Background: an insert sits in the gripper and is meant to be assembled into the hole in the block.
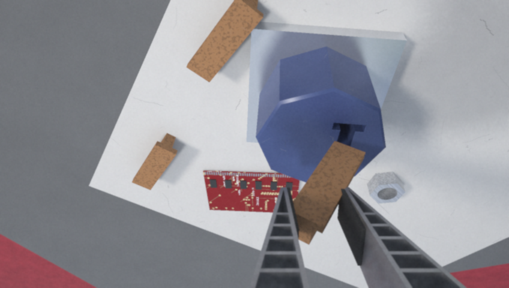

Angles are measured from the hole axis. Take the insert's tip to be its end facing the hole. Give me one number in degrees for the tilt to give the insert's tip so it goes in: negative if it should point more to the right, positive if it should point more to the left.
+26°
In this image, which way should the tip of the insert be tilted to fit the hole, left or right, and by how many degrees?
Left, 26 degrees
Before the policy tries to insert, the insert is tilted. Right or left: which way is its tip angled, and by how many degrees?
Right, 26 degrees
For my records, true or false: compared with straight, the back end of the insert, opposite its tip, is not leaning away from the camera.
True
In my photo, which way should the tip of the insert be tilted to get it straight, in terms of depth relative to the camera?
Toward the camera
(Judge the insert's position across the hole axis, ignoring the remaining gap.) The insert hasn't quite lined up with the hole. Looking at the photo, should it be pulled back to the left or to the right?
It should be pulled back to the right.
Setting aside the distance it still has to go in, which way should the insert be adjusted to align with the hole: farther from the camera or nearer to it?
Nearer
